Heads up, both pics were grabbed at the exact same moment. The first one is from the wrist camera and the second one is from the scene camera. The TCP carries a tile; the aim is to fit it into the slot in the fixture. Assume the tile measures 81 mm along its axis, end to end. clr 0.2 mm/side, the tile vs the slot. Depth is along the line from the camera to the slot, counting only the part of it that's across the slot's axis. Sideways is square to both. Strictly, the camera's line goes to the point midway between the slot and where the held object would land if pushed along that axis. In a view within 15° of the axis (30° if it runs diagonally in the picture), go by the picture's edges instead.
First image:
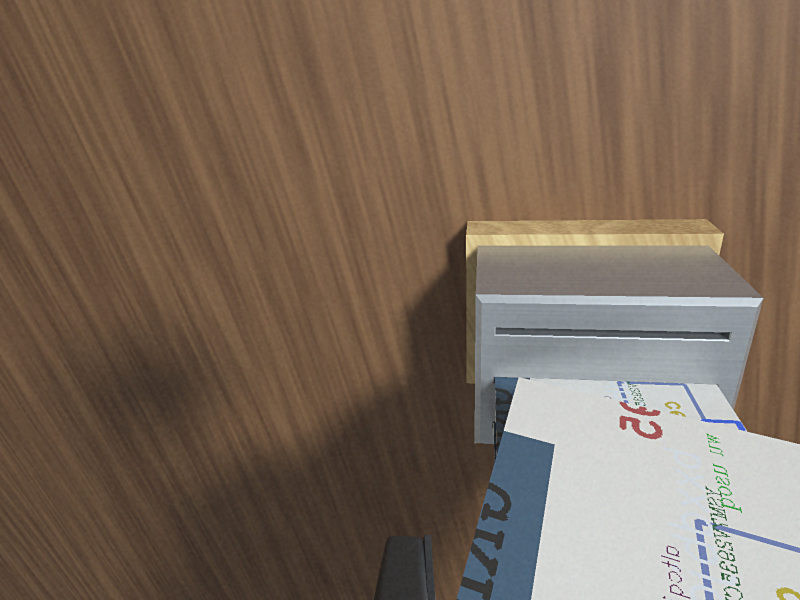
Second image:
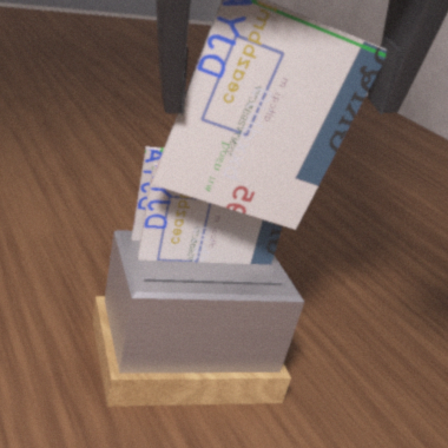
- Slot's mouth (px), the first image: (609, 334)
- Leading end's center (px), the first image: (658, 413)
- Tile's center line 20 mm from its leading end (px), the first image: (664, 471)
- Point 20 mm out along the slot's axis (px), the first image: (623, 369)
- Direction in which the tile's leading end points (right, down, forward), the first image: [0.34, -0.44, 0.83]
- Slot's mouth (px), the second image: (216, 281)
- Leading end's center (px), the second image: (225, 206)
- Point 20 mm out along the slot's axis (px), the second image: (225, 245)
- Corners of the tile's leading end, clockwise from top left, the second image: (152, 183), (292, 227), (293, 229), (153, 185)
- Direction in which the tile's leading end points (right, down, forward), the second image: [-0.35, 0.82, 0.46]
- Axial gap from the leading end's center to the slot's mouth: 38.9 mm
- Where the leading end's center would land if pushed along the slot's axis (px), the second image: (207, 281)
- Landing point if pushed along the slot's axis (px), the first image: (623, 335)
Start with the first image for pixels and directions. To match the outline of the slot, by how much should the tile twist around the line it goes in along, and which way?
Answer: Anticlockwise, 6°.
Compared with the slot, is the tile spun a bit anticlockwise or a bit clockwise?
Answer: clockwise
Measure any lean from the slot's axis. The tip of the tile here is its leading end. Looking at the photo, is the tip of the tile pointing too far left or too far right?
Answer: It's pointing too far right.
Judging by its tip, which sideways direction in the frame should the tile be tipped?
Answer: Left
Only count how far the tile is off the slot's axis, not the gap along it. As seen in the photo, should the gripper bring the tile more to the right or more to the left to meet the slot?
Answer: It should bring it more to the left.
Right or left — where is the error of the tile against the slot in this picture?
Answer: Right
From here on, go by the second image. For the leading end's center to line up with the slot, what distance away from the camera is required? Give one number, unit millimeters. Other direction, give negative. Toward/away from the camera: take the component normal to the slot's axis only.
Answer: 1.4
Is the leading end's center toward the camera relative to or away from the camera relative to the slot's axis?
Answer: Toward
